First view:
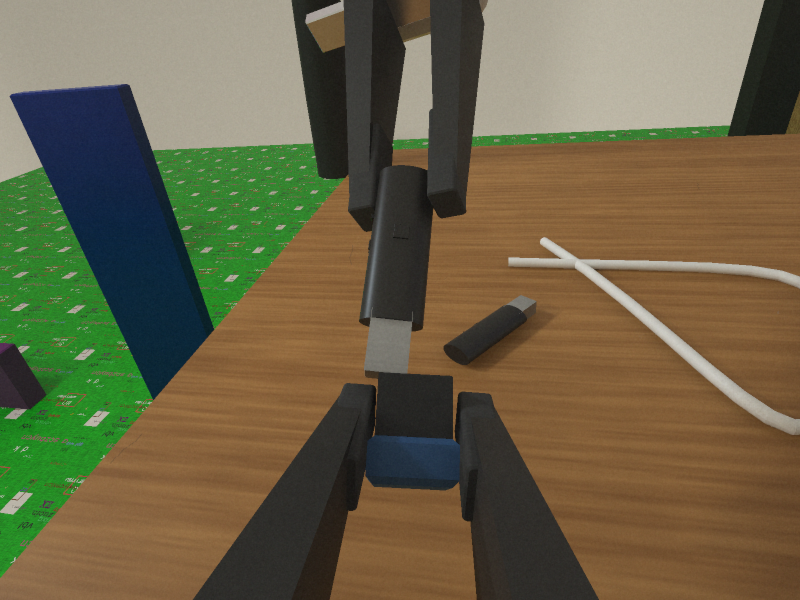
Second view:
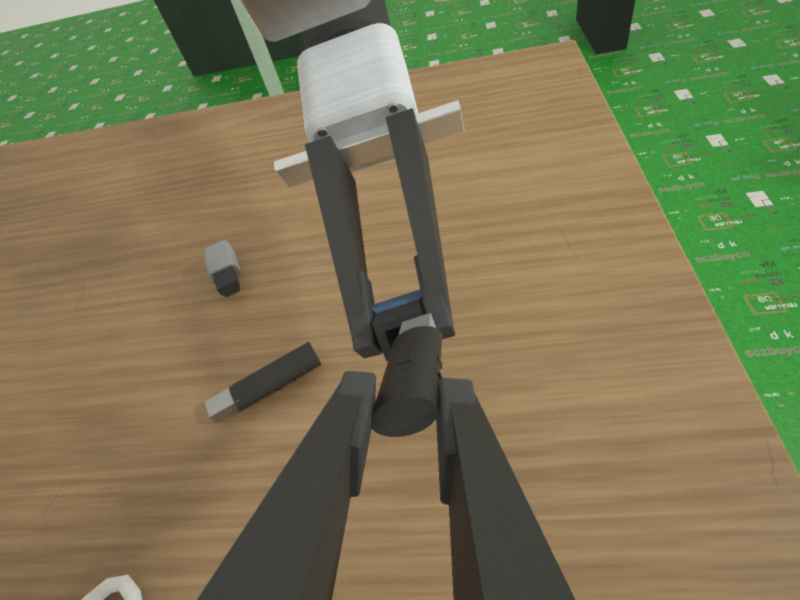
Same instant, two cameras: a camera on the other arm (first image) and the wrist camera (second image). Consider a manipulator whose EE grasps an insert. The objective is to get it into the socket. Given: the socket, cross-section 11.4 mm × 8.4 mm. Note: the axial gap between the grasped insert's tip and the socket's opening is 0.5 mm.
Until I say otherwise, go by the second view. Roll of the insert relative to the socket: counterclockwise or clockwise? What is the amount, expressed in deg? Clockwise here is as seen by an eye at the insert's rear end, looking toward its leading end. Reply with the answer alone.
2° counterclockwise

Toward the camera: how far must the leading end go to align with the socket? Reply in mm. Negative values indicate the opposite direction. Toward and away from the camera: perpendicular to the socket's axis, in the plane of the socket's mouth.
-4.8

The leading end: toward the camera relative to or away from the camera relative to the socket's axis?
toward

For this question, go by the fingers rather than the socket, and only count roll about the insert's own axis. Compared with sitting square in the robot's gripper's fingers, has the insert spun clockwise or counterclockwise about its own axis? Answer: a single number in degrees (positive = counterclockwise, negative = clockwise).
+24

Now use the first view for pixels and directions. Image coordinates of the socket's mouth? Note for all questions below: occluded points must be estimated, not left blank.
(414, 381)

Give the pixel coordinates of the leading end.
(385, 376)

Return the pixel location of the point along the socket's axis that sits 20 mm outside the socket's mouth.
(416, 311)

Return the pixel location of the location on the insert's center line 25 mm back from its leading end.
(394, 289)

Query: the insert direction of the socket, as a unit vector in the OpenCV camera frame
[-0.05, 0.92, -0.40]

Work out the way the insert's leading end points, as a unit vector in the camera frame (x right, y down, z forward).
[-0.10, 0.91, -0.39]

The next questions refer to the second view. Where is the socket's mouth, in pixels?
(402, 336)

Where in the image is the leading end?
(420, 326)

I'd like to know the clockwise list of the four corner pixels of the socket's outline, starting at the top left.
(384, 331), (413, 322), (420, 342), (391, 350)

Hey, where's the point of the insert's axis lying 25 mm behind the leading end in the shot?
(415, 353)

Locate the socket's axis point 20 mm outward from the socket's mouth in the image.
(399, 357)

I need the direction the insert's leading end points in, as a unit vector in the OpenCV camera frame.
[0.11, -0.30, 0.95]

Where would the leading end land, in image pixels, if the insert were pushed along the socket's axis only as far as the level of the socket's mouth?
(420, 326)

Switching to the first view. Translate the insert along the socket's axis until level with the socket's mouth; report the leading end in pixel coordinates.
(385, 377)

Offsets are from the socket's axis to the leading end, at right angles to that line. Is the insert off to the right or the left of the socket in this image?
The left

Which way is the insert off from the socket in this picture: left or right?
left
